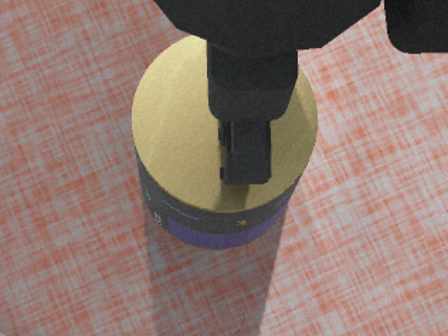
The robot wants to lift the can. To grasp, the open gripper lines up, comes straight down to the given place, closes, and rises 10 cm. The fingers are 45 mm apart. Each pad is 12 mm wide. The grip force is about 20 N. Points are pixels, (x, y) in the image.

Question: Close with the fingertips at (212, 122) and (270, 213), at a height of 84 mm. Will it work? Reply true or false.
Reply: false
